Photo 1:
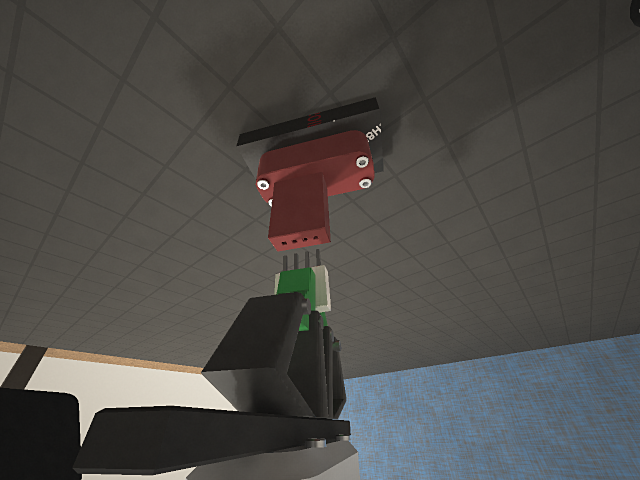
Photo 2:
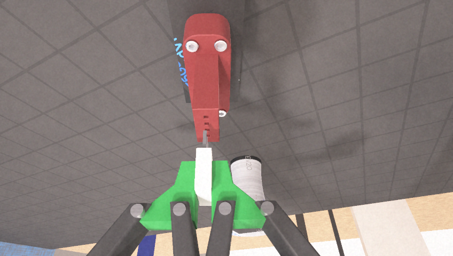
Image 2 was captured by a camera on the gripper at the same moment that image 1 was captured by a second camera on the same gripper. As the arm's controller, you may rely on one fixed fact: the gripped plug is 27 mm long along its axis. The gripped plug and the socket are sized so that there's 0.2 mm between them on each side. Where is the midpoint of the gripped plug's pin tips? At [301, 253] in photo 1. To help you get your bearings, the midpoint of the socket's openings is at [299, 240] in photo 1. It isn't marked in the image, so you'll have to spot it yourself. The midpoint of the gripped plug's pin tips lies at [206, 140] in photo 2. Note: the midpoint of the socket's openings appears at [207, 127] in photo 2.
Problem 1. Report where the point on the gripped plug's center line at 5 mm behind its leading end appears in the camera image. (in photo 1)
[301, 262]
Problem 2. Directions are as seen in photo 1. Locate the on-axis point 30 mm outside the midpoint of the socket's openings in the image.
[298, 302]
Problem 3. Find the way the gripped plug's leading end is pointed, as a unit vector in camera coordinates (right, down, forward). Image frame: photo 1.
[-0.06, -0.80, 0.60]
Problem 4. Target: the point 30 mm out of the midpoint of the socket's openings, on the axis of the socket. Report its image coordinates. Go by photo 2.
[205, 186]
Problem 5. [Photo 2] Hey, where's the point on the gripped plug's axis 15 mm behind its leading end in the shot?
[205, 170]
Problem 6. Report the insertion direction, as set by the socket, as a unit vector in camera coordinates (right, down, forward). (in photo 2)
[-0.01, -0.81, 0.58]
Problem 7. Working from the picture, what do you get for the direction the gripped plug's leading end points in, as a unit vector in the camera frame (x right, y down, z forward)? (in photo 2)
[-0.01, -0.83, 0.56]
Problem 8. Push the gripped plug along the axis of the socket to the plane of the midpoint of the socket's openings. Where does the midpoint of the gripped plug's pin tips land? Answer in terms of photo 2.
[206, 128]
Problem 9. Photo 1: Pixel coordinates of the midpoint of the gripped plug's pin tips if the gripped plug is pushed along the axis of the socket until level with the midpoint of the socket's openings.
[301, 240]
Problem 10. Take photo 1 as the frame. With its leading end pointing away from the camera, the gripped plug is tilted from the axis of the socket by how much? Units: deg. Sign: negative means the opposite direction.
0
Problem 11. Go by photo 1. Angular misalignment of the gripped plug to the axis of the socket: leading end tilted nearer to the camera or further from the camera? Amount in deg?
0°
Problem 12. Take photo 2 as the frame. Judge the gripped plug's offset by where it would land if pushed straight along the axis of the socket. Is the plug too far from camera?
Yes
